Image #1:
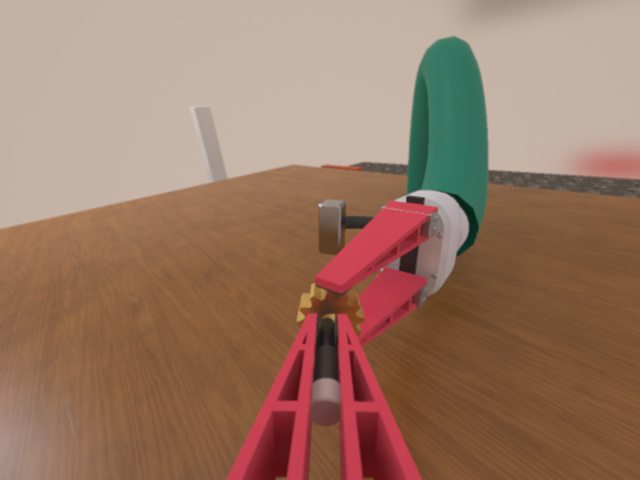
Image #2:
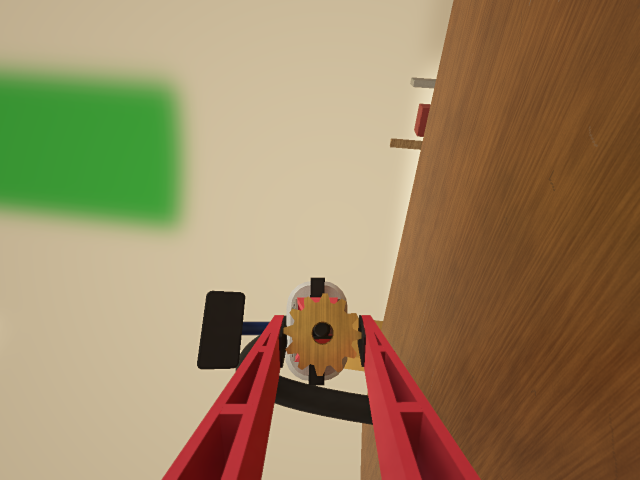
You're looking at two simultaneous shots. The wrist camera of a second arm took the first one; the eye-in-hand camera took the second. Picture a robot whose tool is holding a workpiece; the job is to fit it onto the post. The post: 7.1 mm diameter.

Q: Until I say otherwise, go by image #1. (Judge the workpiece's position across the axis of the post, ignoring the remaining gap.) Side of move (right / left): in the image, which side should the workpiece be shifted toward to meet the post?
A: Left
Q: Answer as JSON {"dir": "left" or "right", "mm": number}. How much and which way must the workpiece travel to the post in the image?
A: {"dir": "left", "mm": 2}
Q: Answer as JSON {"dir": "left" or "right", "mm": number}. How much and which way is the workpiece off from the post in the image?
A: {"dir": "right", "mm": 2}
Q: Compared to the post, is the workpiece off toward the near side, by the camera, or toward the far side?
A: Toward the far side, 1 mm.
